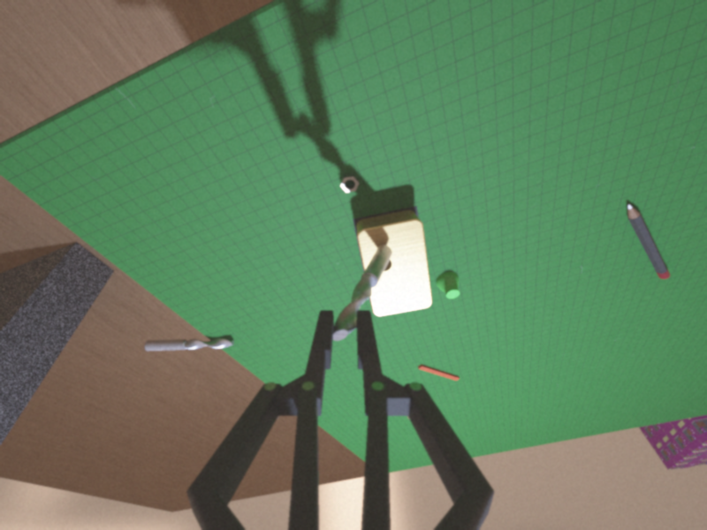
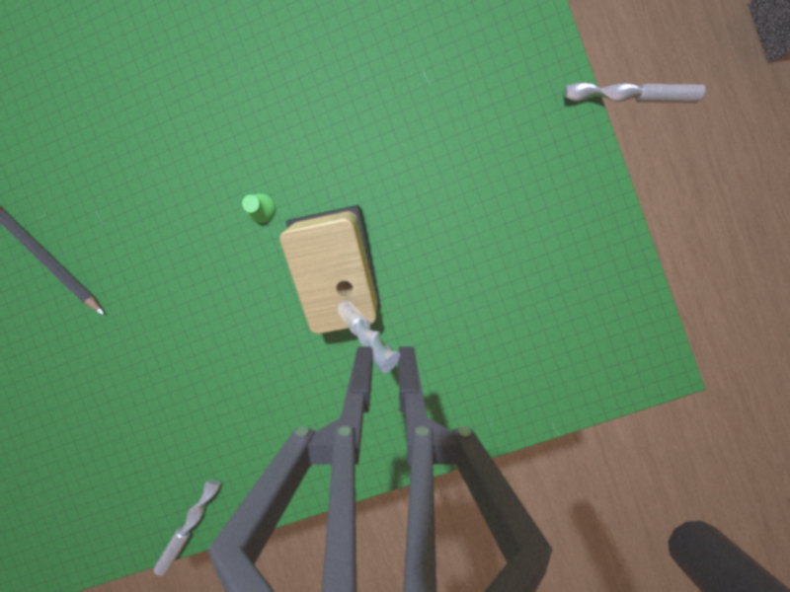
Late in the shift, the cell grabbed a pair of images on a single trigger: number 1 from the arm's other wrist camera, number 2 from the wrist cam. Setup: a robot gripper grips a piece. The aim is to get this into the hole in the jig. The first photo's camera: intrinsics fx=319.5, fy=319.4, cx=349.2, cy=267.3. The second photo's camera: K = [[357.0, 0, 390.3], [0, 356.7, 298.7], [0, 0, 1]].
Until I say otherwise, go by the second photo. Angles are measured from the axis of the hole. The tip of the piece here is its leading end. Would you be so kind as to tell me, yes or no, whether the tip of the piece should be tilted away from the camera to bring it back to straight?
No

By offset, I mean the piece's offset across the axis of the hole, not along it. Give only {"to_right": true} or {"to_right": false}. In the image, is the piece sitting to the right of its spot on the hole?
{"to_right": true}

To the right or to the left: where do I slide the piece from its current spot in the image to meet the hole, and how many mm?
To the left, 5.0 mm

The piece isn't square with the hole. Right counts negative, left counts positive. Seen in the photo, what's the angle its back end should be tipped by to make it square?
16°

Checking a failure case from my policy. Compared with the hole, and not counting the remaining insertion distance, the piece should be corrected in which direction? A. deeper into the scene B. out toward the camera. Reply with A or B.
B

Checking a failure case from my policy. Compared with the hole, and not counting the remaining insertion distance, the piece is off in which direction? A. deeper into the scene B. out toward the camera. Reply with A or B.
A

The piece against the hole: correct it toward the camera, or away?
toward the camera
